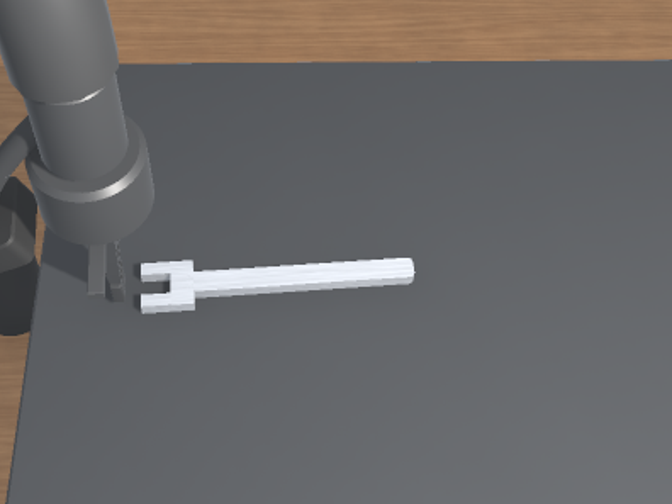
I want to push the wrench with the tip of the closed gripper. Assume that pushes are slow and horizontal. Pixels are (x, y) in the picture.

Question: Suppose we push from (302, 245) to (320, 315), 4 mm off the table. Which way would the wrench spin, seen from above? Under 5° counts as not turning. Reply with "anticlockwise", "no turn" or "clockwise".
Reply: clockwise
